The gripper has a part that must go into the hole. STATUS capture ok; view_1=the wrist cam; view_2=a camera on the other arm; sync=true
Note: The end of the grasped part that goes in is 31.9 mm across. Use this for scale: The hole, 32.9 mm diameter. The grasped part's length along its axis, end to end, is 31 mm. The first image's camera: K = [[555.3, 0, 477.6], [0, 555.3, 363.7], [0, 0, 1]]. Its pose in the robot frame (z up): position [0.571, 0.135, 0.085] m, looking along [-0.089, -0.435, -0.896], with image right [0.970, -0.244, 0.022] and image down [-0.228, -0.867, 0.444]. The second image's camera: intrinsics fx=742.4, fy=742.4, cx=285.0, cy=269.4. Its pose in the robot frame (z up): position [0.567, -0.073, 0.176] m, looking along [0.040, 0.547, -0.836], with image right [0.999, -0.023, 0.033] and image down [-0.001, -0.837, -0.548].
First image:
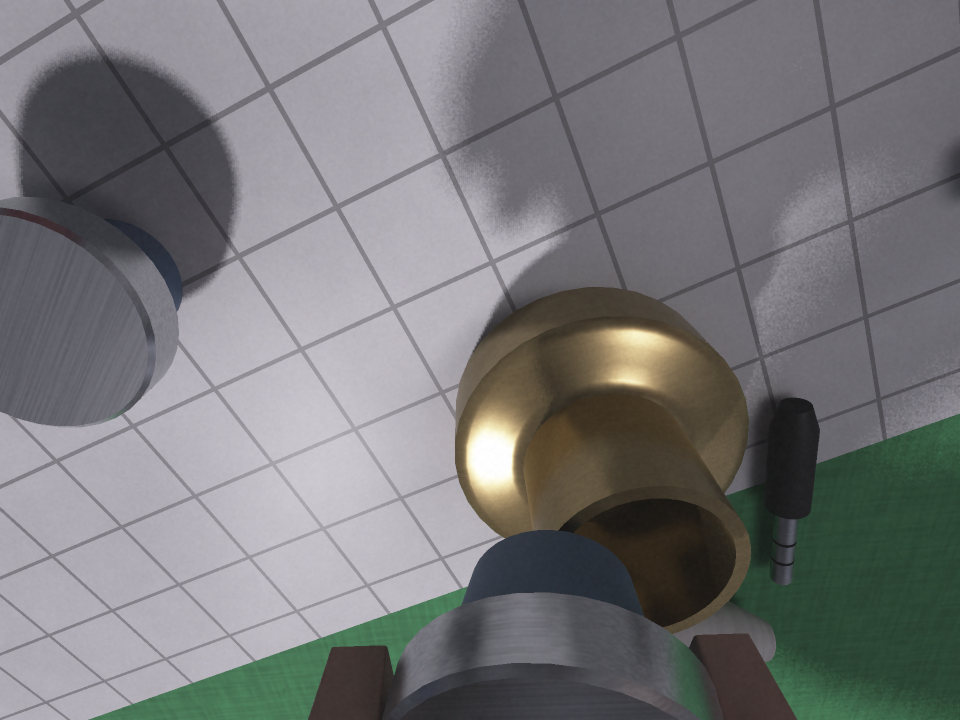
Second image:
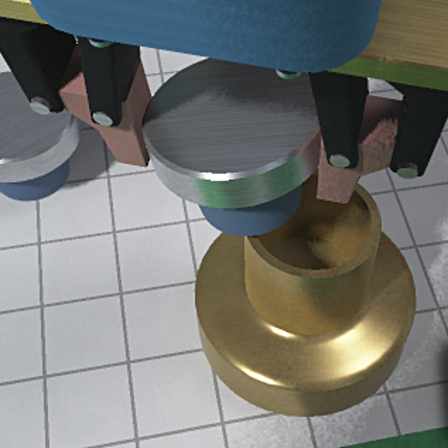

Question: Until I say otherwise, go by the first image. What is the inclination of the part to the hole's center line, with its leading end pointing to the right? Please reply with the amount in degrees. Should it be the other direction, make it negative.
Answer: +8
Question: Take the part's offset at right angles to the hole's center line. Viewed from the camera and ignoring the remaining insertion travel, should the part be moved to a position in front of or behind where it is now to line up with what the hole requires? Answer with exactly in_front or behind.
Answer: behind
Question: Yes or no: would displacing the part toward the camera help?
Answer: No
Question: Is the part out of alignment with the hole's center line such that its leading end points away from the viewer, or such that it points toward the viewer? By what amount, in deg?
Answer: away, 4°
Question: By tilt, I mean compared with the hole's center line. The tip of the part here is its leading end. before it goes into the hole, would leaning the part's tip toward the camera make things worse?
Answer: no
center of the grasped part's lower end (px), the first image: (550, 593)
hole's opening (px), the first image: (644, 569)
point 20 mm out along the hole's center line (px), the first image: (683, 673)
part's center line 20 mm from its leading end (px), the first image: (550, 705)
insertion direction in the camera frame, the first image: [-0.02, -0.44, 0.90]
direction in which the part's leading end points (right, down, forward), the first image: [0.12, -0.42, 0.90]
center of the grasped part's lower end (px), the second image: (250, 196)
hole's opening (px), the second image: (313, 220)
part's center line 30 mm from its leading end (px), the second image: (233, 113)
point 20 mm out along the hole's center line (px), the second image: (318, 172)
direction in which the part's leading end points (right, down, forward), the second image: [0.10, 0.59, 0.80]
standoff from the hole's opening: 5 mm
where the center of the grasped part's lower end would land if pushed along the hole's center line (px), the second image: (250, 207)
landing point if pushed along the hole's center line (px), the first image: (547, 571)
